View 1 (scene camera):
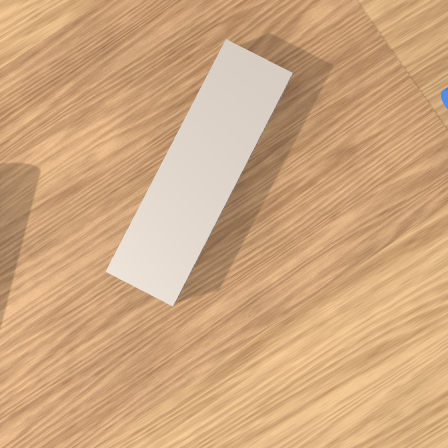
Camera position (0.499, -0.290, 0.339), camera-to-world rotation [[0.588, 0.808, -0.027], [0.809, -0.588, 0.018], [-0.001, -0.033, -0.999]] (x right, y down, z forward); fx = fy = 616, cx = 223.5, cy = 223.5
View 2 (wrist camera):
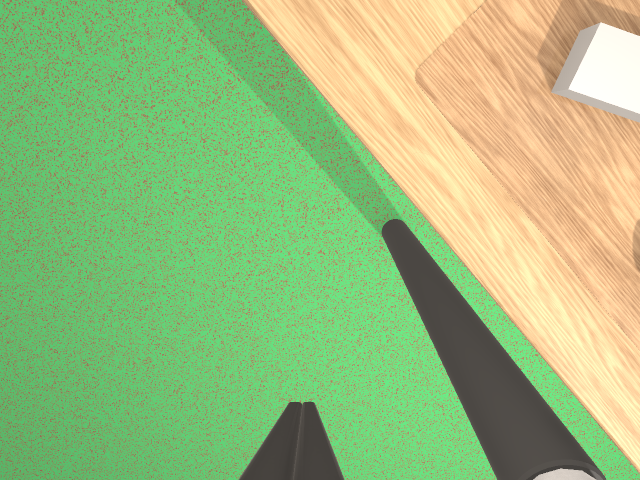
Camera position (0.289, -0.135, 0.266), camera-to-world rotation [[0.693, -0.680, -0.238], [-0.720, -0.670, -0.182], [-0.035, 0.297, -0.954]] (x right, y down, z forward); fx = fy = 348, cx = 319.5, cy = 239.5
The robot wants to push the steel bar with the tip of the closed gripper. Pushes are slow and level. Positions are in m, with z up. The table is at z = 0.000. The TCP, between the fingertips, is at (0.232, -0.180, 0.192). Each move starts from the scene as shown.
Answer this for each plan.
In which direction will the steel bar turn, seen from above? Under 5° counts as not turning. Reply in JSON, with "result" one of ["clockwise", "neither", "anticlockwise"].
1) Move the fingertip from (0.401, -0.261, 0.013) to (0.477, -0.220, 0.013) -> {"result": "clockwise"}
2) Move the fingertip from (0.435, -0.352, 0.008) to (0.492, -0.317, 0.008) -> {"result": "anticlockwise"}
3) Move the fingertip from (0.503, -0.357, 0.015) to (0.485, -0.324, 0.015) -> {"result": "neither"}
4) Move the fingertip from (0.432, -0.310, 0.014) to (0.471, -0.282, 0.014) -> {"result": "anticlockwise"}
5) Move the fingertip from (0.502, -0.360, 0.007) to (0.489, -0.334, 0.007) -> {"result": "neither"}
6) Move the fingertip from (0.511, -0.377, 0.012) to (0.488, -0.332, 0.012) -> {"result": "neither"}
